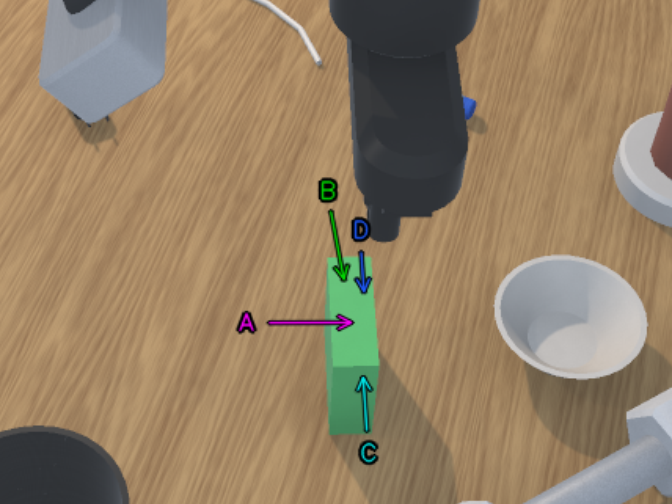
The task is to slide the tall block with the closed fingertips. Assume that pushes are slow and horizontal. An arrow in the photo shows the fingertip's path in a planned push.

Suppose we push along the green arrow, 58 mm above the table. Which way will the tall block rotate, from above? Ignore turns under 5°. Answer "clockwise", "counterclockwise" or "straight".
straight
